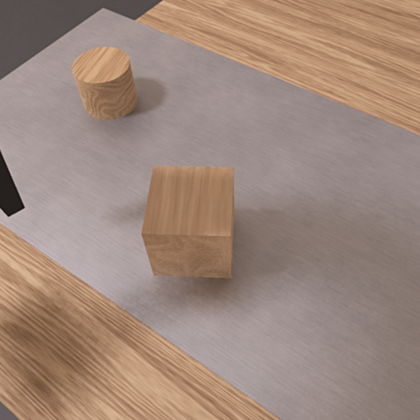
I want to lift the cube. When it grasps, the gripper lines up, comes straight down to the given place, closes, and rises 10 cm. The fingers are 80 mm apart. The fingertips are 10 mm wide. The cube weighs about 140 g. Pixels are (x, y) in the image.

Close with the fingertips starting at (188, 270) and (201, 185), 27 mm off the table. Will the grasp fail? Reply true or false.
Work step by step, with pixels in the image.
Way in: clear.
The fingers overlap it by 34 mm from their tips.
Width at the pads: 61 mm
Once gripped, the pads press on it head-on.
Weight: about 140 g
Center of mass: (192, 222), 2 mm horizontally from the middle of where it's gripped
The pads can hold that.
Answer: false
